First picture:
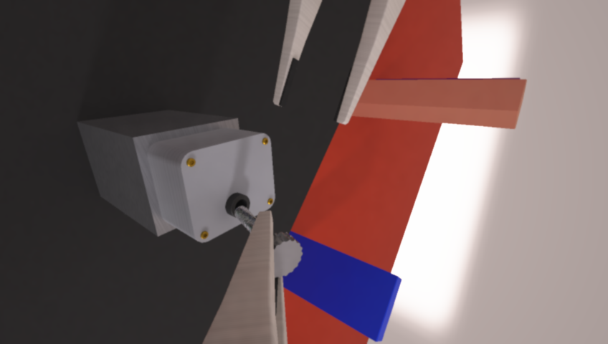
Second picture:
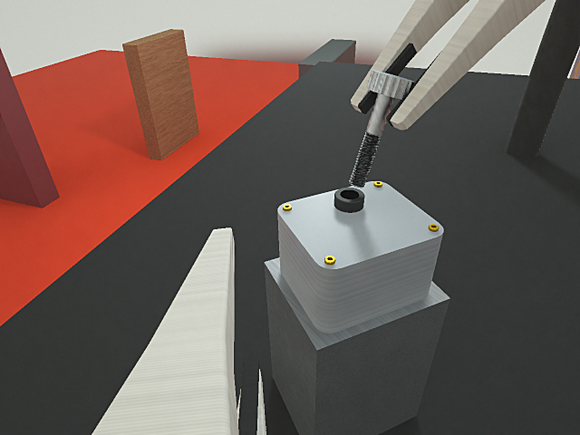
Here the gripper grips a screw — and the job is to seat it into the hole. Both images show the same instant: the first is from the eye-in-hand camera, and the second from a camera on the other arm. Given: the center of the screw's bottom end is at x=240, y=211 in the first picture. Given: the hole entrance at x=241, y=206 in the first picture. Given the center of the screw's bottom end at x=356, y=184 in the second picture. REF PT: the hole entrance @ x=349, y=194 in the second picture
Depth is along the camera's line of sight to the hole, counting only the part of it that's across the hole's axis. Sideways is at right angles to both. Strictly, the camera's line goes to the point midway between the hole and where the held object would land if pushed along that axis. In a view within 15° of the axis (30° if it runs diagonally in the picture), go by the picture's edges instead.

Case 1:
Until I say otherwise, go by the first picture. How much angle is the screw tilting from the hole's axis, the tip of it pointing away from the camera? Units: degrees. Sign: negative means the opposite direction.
12

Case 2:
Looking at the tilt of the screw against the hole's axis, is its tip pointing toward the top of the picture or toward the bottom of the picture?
Up

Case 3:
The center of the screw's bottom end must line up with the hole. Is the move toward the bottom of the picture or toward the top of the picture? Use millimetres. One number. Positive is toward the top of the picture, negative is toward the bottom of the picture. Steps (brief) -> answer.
Tip at x=240, y=211, hole at x=241, y=206
Gap along the axis ≈ 4.2 mm
Pushed straight in, it lands at x=236, y=209
Its miss has a component of 5.0 px toward the bottom of the picture
Scale that way ≈ 1.68 px/mm
Offset = 5.0 / 1.68 = 3.0 mm
Answer: 3.0

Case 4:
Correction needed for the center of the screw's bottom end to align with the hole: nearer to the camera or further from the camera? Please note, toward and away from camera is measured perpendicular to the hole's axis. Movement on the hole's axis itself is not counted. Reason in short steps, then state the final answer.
The first picture: tip at x=240, y=211, hole at x=241, y=206
The second picture: tip at x=356, y=184, hole at x=349, y=194
Let g be the gap along the axis, d the offset away from the first picture's camera, and s the offset downward in the first picture
s ≈ 3.0 mm
In the first picture it looks 0.9 mm out along the axis: 0.69 g + 0.73 d - 0.01 s = 0.9
In the second picture it looks 3.0 mm across the axis (right is positive): -0.99 d + 0.13 s = 3.0
Solving: g = 4.1 mm, d = -2.6 mm
Answer: Further
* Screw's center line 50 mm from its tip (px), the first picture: x=282, y=256
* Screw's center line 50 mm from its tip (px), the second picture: x=391, y=80
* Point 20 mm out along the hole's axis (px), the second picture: x=352, y=157
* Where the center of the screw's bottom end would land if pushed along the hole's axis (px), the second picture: x=355, y=192

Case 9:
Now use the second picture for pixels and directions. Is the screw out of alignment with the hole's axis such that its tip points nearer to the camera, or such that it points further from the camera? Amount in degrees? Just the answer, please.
Nearer, 11 degrees

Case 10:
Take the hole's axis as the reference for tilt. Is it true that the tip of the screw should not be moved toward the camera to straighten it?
Yes

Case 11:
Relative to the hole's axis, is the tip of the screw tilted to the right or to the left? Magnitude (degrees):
Left, 13 degrees
